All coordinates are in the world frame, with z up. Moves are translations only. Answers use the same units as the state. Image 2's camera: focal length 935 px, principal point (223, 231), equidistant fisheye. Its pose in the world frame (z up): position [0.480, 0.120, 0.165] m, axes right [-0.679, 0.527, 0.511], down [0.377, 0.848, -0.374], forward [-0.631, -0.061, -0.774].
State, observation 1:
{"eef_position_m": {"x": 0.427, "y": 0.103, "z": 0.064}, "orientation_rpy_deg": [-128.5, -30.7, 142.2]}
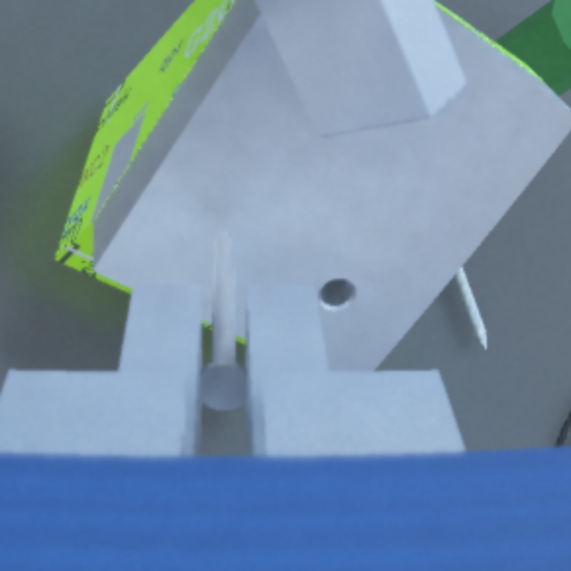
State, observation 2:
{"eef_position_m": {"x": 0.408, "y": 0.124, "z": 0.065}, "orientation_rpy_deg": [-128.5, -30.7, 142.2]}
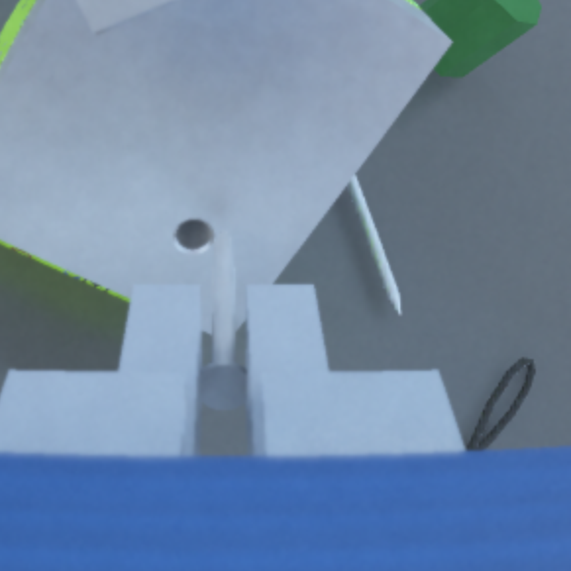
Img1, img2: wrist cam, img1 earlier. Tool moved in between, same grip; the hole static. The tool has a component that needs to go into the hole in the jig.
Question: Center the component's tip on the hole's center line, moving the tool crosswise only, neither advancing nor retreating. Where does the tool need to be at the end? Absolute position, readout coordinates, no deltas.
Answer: {"x": 0.412, "y": 0.123, "z": 0.061}
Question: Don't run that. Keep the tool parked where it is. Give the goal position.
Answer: {"x": 0.408, "y": 0.124, "z": 0.065}
